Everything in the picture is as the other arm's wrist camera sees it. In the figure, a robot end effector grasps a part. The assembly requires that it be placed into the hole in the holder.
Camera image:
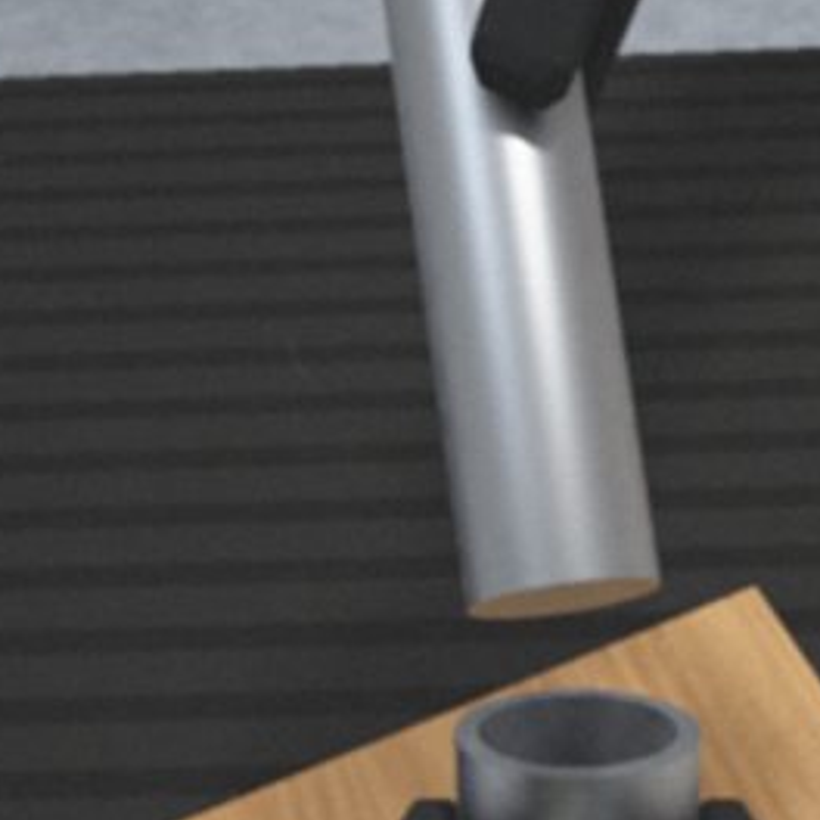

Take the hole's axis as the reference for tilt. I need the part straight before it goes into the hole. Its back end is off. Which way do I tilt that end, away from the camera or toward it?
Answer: Toward the camera.
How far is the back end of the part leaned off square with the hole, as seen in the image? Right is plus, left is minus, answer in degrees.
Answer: -8°
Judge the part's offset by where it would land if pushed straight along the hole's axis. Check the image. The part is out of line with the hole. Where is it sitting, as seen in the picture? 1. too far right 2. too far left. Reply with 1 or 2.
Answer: 2
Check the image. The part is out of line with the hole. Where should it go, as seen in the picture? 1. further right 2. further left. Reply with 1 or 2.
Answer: 1
